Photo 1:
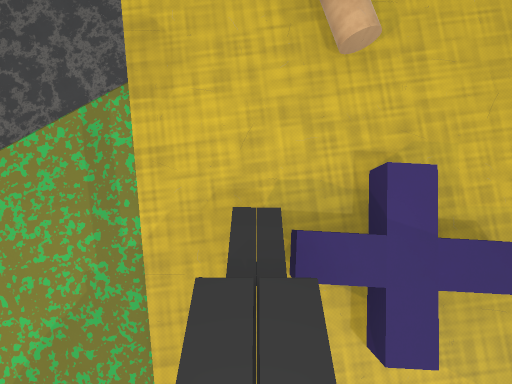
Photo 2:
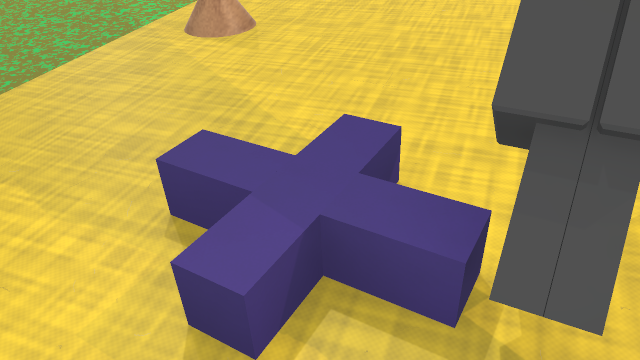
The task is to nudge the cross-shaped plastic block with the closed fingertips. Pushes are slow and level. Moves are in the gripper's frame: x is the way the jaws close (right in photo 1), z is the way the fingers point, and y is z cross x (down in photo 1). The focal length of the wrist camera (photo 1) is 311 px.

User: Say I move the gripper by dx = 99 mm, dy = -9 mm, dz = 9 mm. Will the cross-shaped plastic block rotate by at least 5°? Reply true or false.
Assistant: true

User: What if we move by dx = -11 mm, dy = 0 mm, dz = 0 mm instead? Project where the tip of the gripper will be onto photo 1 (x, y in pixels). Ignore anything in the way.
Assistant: [235, 223]

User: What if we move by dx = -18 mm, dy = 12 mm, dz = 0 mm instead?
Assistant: [223, 238]

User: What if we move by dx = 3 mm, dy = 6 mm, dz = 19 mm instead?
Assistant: [262, 207]
